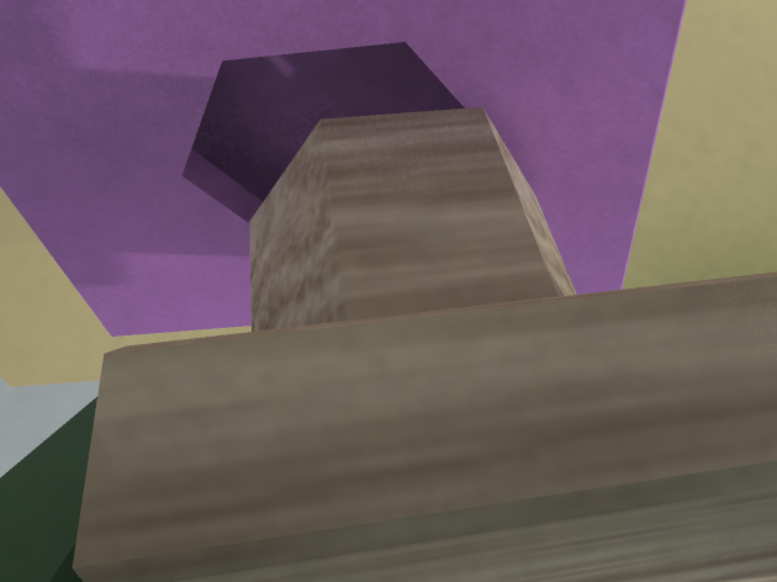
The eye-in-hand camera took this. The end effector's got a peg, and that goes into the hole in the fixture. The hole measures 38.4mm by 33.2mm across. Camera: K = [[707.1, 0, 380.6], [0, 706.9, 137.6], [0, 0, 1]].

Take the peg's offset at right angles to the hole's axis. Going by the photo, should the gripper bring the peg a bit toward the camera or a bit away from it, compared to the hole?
A bit toward the camera, 4.6 mm.
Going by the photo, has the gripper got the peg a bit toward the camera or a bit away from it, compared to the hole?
A bit away from the camera, 4.6 mm.
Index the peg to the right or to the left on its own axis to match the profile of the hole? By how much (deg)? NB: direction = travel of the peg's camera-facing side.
9° left
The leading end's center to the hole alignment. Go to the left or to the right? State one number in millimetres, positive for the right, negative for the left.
-7.0
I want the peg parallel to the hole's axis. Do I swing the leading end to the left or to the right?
right
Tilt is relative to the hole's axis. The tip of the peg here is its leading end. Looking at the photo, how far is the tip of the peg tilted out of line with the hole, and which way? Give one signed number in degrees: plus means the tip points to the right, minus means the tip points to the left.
-8°
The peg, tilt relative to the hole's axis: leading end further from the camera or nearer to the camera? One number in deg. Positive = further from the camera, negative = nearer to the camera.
2
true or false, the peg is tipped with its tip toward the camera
false
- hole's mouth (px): (337, 161)
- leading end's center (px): (396, 208)
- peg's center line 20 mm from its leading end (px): (429, 356)
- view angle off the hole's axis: 46°
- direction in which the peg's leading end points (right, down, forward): [-0.15, -0.67, 0.72]
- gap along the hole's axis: 3.5 mm
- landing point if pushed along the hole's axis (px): (395, 186)
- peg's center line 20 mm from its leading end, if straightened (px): (403, 361)
